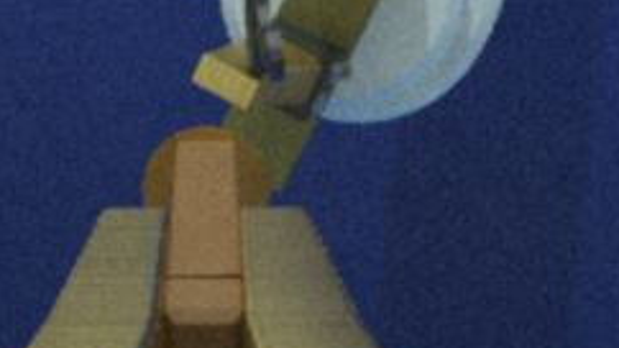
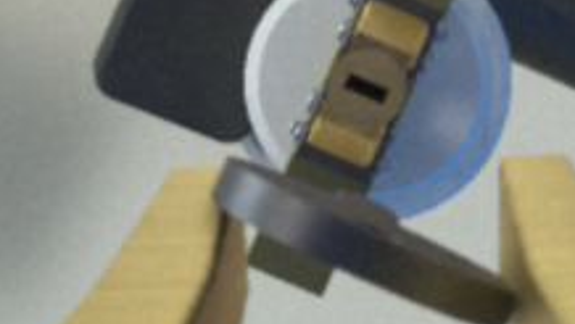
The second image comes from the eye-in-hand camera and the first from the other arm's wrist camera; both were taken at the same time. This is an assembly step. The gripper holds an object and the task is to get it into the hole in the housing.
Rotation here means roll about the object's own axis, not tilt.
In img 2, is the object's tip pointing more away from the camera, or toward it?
away

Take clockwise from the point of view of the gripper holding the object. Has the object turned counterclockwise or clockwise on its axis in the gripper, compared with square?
clockwise

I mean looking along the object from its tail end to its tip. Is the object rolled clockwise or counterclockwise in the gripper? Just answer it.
clockwise
